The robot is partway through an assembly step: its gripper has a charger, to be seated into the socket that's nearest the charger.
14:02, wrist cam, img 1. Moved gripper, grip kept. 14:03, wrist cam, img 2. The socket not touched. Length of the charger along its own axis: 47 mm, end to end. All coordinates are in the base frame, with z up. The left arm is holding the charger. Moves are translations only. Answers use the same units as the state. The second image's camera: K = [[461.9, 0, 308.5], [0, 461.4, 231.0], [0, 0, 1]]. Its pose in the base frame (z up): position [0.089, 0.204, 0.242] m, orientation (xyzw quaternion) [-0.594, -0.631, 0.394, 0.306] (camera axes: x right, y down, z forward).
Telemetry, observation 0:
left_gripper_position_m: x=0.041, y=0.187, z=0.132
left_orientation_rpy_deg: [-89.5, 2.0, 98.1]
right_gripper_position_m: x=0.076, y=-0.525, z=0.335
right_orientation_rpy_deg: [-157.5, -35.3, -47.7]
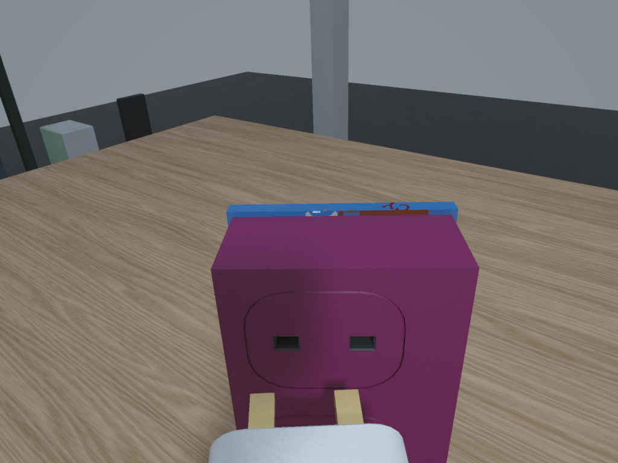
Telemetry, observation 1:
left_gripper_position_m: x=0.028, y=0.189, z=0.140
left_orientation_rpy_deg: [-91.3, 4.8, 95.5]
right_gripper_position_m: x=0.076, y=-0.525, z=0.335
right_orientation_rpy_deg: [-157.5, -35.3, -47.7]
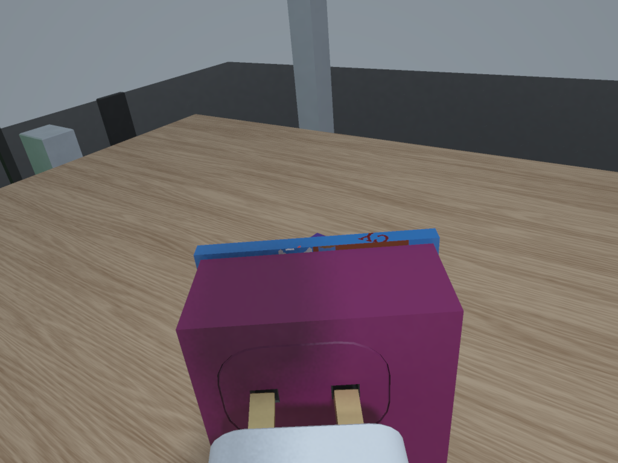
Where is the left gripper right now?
x=0.028, y=0.189, z=0.140
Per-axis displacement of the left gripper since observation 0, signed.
x=-0.013, y=0.002, z=0.008
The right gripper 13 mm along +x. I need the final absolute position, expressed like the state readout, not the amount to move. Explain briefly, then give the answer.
Now at x=0.076, y=-0.525, z=0.335
Move by x=0.013, y=0.000, z=0.000
x: 0.076 + 0.013 = 0.089
y: -0.525 + 0.000 = -0.525
z: 0.335 + 0.000 = 0.335
So: x=0.089, y=-0.525, z=0.335
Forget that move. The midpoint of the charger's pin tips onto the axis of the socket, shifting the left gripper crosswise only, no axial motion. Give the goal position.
x=0.028, y=0.189, z=0.138
